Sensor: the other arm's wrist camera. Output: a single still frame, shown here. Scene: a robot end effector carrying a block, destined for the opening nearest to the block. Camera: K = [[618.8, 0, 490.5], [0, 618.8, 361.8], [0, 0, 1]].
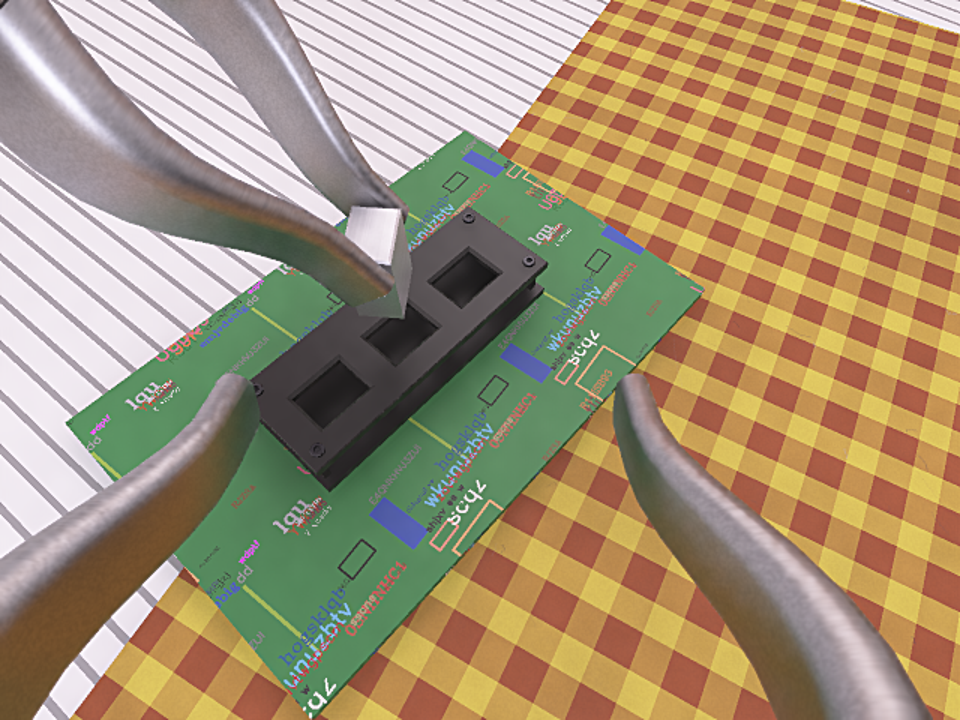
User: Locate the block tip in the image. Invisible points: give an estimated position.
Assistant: x=386, y=292
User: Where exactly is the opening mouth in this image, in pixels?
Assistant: x=401, y=331
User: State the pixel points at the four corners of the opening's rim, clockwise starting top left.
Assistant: x=364, y=336, x=407, y=300, x=438, y=325, x=395, y=363
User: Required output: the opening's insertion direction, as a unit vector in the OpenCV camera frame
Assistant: [-0.02, 0.48, 0.88]
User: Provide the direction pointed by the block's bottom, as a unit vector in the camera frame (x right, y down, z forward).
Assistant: [0.00, 0.44, 0.90]
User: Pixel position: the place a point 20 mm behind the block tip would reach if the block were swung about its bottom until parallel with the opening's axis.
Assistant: x=377, y=254
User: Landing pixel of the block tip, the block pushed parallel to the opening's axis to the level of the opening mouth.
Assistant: x=396, y=335
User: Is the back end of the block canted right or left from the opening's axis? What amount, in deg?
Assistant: 1° left
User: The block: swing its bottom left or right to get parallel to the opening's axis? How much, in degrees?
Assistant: 1° left
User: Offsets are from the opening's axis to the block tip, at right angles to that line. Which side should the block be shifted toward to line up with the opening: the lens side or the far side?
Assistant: the far side
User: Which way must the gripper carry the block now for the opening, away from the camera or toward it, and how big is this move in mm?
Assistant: Away from the camera, 2 mm.
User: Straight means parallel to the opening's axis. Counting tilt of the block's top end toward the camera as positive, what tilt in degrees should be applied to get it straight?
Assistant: -2°
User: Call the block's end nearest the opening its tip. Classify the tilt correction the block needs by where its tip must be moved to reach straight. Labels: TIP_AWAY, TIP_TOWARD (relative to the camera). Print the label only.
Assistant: TIP_TOWARD
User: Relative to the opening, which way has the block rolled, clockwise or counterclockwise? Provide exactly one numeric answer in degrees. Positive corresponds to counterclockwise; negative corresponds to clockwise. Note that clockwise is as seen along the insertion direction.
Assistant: 38
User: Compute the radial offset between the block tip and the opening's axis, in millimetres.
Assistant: 3
